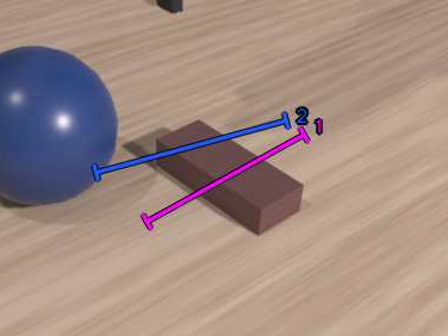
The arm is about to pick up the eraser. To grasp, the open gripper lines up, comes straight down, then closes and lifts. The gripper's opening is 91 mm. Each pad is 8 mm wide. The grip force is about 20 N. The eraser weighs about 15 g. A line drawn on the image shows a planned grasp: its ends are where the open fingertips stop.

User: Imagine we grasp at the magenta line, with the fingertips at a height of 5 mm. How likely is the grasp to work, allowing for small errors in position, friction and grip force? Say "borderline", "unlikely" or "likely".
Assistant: likely
